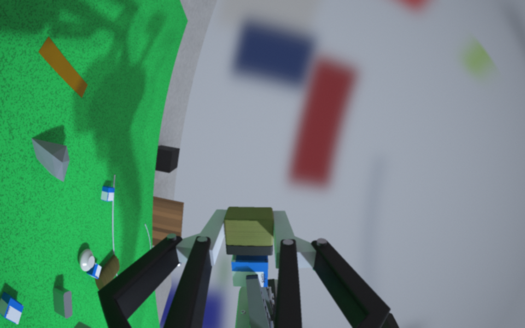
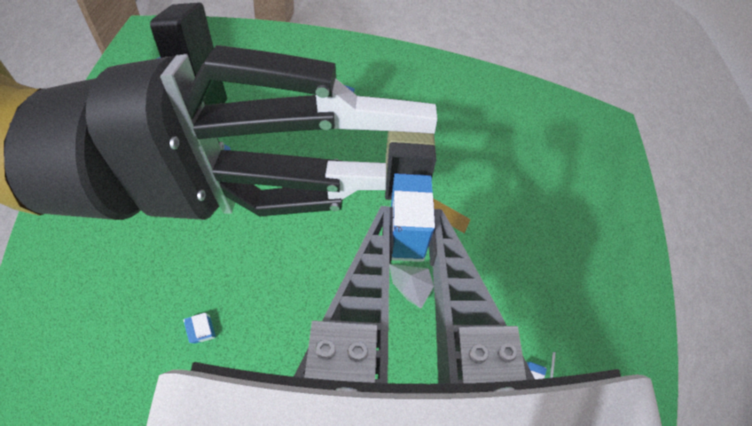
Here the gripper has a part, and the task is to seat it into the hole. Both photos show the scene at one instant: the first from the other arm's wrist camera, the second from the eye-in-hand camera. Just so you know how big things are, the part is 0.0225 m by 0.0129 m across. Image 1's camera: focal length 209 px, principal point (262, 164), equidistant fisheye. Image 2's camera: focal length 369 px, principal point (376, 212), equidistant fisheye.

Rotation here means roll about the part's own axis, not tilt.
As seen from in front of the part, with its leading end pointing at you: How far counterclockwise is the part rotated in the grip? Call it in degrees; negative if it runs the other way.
0
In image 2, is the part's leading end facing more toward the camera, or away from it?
away
